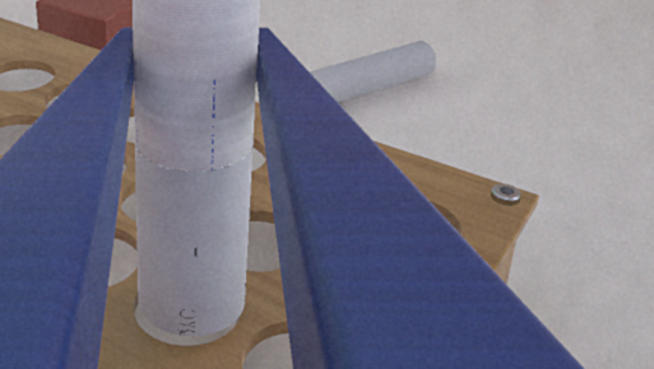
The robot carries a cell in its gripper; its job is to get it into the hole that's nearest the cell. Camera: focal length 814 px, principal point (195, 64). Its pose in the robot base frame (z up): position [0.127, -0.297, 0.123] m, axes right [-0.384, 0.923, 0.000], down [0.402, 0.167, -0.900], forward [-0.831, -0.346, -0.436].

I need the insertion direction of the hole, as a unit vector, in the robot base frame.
[0.00, 0.00, -1.00]

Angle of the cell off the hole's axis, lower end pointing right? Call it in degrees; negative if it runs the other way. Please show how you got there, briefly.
Lower end at (191, 299)
50 mm back along its center line: (195, 31)
If it were straight, that would be at (190, 33)
The difference has a component of 5.0 px right
At about 6.86 px/mm, that's 5.0 / 6.86 = 0.7 mm
Its back end leans asin(0.7 / 50) = 1° that way, so its lower end points left
Answer: -1

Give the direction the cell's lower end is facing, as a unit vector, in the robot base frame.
[0.02, -0.01, -1.00]

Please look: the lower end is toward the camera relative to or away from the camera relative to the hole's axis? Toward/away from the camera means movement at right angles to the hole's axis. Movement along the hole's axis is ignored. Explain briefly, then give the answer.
Lower end at (191, 299), hole at (187, 305)
Gap along the axis ≈ 1.9 mm
Pushed straight in, it lands at (191, 308)
Its miss has a component of 3.1 px toward the camera
Scale that way ≈ 4.05 px/mm
Offset = 3.1 / 4.05 = 0.8 mm
Answer: toward

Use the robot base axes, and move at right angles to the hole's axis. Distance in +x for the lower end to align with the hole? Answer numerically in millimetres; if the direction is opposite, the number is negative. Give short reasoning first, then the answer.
Move right ≈ -0.7 mm, along [-0.39, 0.92, 0.00]
Move away from the camera ≈ 0.8 mm, along [-0.92, -0.39, 0.00]
x: -0.7 × -0.39 + 0.8 × -0.92 = -0.5 mm
Answer: -0.5

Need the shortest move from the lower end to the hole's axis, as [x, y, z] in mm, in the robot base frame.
[-0.4, -0.9, 0.0]

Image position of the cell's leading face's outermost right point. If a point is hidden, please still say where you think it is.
(244, 299)

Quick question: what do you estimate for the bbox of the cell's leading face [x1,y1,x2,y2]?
[138, 265, 244, 338]

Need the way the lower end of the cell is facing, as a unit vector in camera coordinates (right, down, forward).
[-0.01, 0.91, 0.42]

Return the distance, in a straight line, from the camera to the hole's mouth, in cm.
14.8 cm

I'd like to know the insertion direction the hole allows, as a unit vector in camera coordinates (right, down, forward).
[0.00, 0.90, 0.44]

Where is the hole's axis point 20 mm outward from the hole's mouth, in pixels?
(187, 210)

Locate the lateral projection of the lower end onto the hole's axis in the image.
(187, 296)
